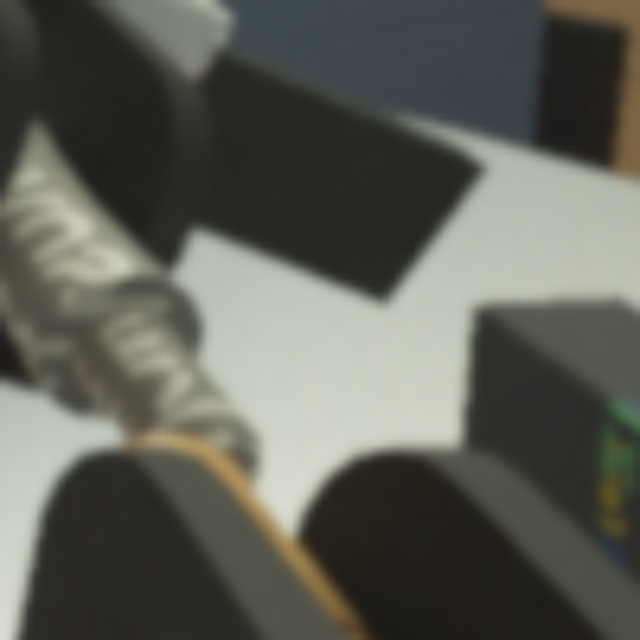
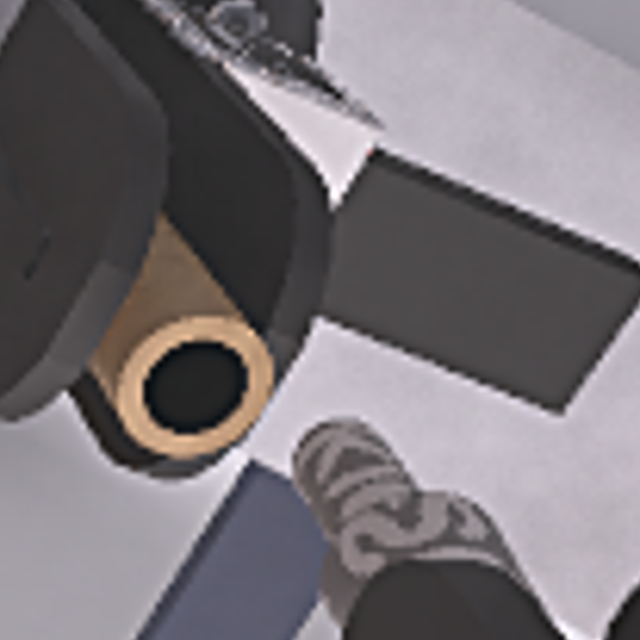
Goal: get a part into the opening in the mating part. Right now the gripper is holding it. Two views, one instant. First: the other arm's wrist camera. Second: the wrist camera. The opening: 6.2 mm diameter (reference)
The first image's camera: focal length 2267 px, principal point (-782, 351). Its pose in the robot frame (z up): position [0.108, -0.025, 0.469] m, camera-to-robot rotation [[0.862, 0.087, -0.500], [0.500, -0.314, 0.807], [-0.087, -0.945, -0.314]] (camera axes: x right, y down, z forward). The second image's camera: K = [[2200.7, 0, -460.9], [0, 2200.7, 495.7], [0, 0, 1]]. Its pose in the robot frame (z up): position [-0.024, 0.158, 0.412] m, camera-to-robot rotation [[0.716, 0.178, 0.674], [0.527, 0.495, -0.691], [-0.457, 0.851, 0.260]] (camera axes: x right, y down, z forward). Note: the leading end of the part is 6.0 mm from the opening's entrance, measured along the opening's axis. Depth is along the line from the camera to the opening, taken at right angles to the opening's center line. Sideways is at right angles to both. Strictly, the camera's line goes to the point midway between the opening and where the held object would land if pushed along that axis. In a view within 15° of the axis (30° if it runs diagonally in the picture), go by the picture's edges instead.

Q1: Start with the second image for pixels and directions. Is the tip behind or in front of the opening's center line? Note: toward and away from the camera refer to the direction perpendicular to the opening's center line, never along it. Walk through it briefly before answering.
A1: The second image: tip at (330, 448), opening at (195, 387)
The first image: tip at (223, 478), opening at (148, 517)
Let g be the gap along the axis, d the offset away from the second image's camera, and s the offset to the right in the second image
s ≈ 4.2 mm
In the second image it looks 7.2 mm out along the axis: 0.52 g + 0.85 d - 0.02 s = 7.2
In the first image it looks -0.2 mm out along the axis: 0.62 g - 0.13 d - 0.77 s = -0.2
Solving: g = 5.9 mm, d = 4.9 mm
=> behind
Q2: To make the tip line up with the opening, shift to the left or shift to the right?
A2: left
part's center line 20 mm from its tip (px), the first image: (79, 298)
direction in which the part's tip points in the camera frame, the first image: [0.04, 0.48, -0.88]
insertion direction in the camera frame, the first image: [0.00, 0.47, -0.89]
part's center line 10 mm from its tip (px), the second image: (387, 533)
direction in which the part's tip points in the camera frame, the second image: [0.01, -0.48, 0.88]
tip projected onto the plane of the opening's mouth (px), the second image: (295, 403)
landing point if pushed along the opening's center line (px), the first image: (271, 541)
